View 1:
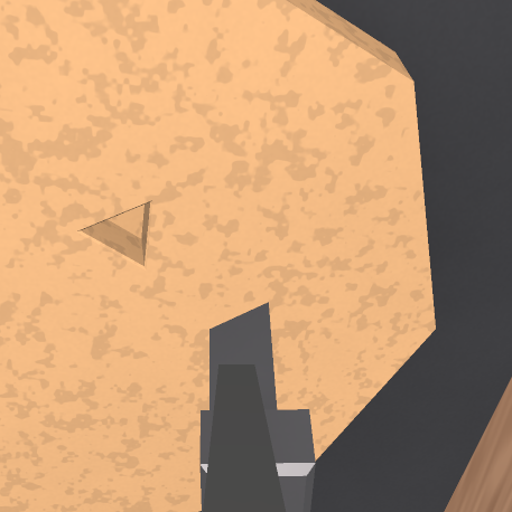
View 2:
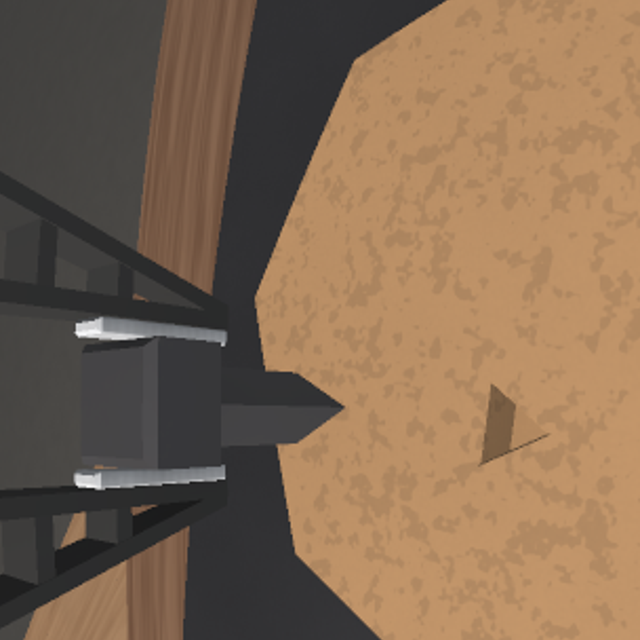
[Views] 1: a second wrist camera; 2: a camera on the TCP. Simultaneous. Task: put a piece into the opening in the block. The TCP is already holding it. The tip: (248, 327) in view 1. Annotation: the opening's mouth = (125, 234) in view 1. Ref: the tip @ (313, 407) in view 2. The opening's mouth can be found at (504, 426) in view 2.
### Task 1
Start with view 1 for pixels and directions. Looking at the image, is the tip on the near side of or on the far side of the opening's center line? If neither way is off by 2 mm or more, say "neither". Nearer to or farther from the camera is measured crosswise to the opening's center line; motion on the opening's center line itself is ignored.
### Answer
far side
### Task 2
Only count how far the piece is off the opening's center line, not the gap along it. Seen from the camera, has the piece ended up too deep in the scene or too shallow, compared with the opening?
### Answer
Too deep
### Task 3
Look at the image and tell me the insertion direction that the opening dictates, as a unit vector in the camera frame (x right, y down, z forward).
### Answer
[-0.17, -0.71, 0.68]
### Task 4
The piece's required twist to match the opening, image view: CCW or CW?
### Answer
CW
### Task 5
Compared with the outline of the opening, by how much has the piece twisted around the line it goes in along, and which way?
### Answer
Anticlockwise, 8.4°.
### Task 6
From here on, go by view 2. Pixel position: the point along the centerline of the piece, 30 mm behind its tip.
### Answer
(124, 404)
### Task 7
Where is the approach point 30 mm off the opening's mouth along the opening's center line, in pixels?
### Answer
(357, 425)
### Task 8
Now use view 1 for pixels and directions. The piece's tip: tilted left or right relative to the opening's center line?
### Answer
right
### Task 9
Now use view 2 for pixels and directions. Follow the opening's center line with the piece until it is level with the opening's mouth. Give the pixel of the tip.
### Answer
(415, 411)
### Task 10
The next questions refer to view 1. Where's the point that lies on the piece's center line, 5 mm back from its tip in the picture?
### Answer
(249, 351)
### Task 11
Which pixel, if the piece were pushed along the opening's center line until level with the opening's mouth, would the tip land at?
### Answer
(228, 241)
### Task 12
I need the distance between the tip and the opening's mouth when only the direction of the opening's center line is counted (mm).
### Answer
21 mm
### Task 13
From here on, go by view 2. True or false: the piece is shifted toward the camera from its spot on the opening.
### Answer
False
